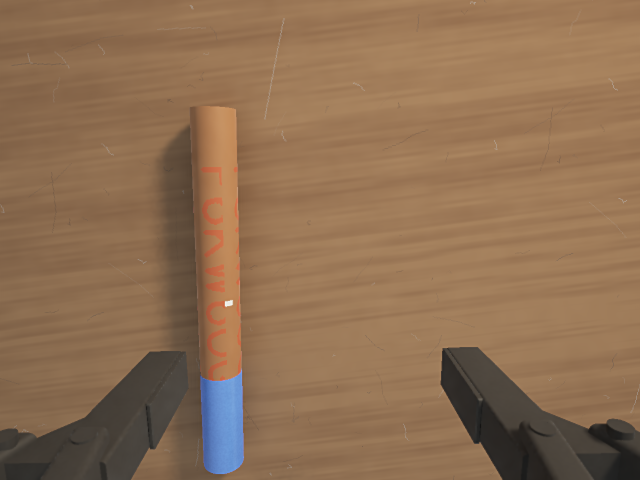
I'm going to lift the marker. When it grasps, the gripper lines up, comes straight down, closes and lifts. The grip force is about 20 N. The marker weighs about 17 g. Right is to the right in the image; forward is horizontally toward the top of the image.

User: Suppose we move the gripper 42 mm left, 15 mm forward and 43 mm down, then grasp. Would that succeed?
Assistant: Yes
